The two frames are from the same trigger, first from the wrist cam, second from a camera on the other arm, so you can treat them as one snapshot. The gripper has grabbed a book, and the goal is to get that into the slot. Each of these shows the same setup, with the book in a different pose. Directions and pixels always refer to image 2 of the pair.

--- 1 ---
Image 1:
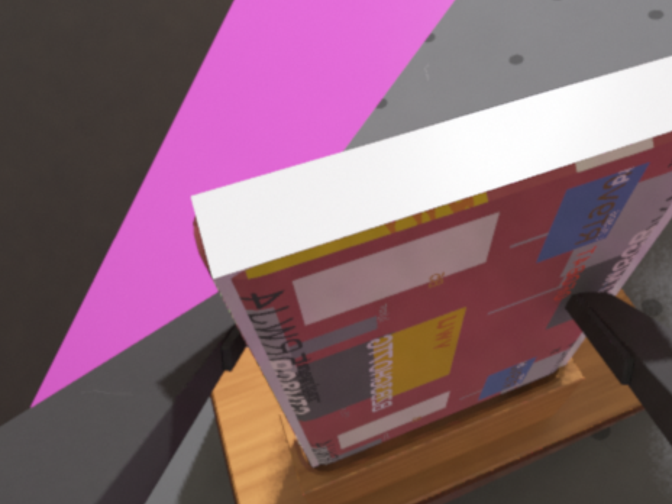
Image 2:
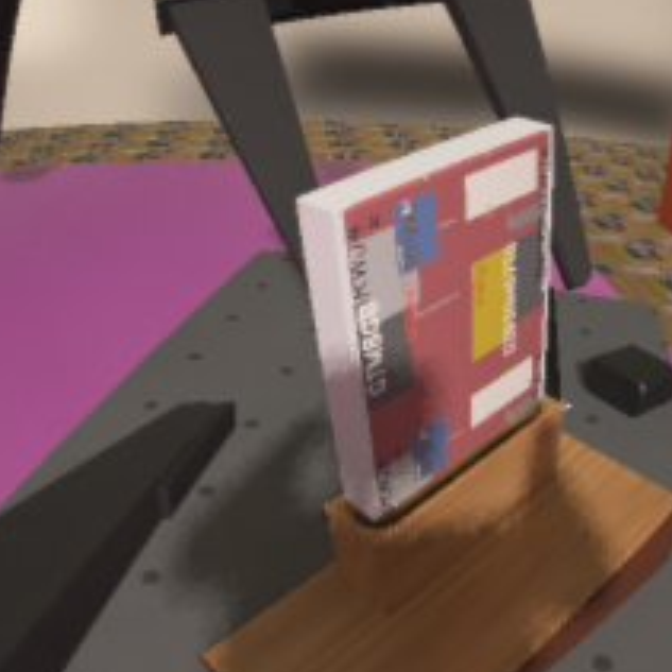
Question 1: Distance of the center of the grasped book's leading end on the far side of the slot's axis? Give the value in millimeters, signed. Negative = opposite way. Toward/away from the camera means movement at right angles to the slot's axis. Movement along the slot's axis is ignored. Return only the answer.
0.3
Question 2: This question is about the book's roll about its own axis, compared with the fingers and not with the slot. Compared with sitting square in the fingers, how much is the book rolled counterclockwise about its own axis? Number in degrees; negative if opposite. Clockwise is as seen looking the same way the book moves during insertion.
24

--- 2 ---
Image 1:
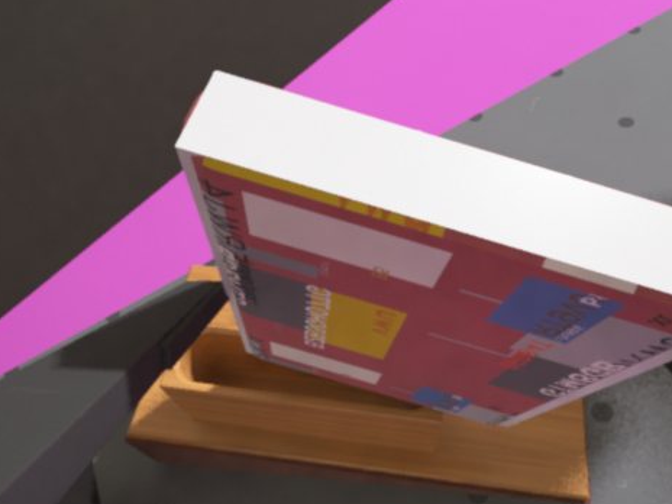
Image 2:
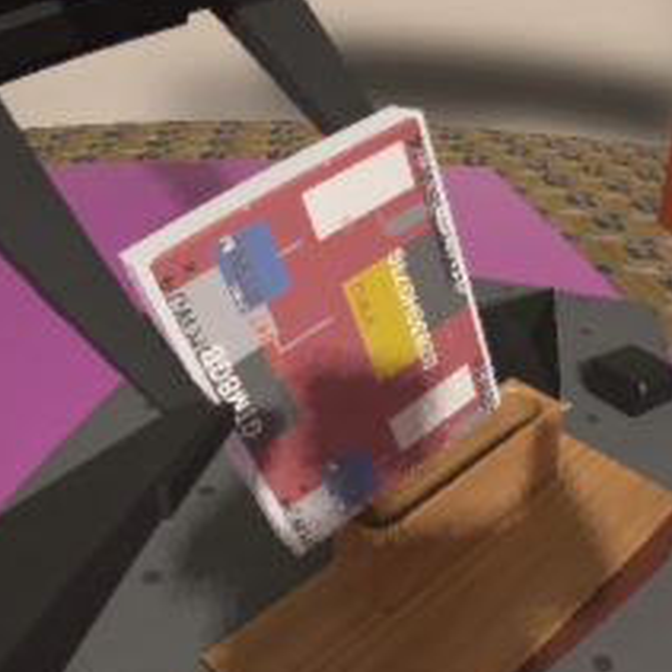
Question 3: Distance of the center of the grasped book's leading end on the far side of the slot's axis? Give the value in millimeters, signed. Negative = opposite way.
-15.0
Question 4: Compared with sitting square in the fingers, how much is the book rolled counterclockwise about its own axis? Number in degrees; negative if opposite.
-12

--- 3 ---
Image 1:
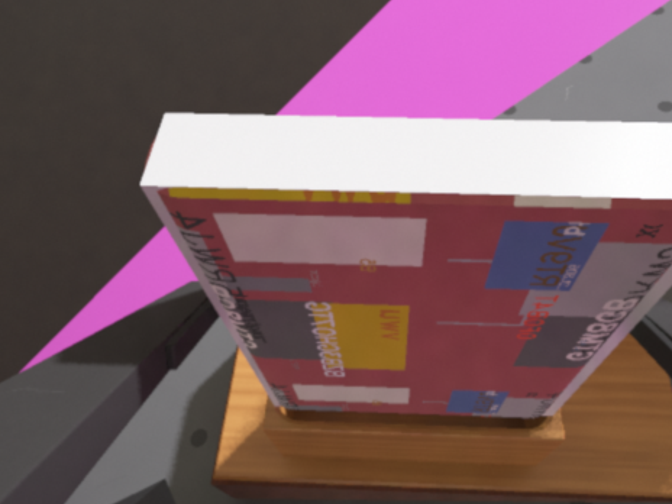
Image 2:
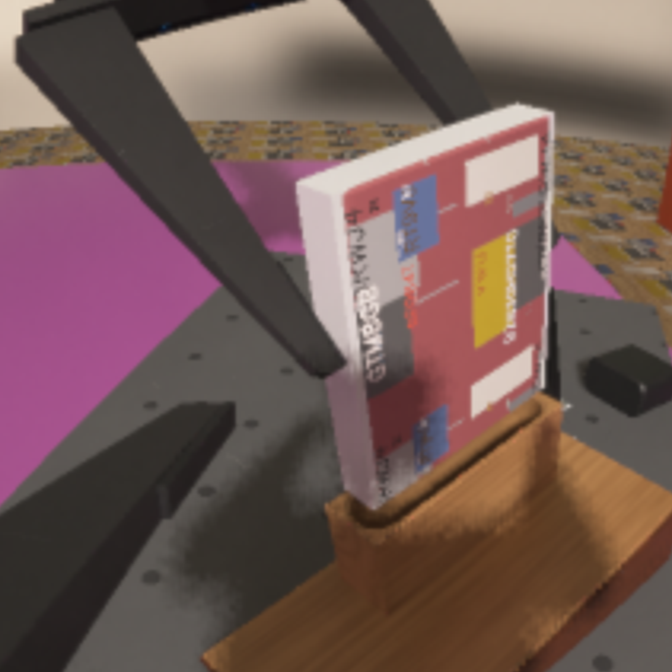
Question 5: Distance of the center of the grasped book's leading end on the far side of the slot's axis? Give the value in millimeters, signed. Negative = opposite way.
0.8
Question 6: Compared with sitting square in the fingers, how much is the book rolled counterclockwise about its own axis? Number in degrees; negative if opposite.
0

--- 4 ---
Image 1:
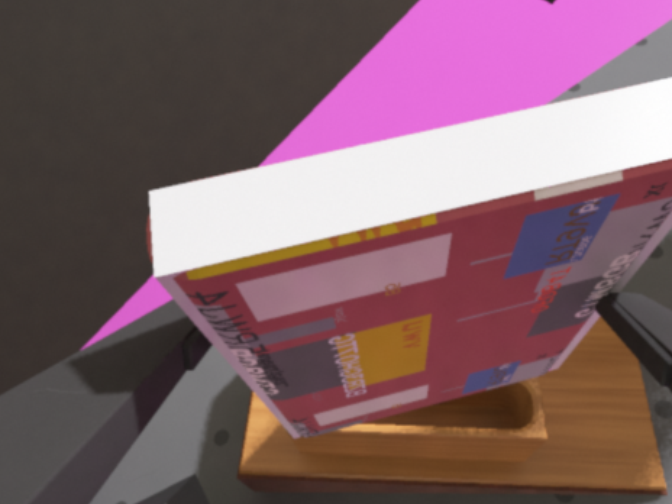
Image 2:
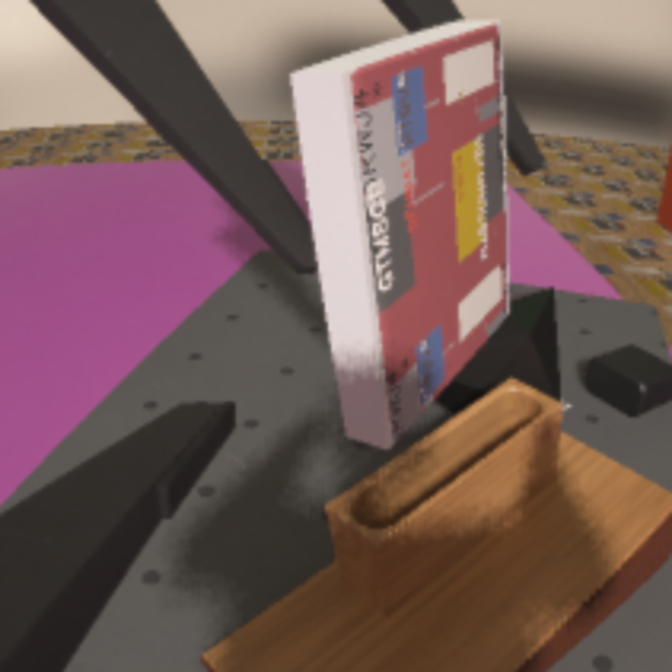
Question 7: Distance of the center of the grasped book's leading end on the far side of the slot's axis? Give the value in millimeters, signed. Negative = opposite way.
3.0
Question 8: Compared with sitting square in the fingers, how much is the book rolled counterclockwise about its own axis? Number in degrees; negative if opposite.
17
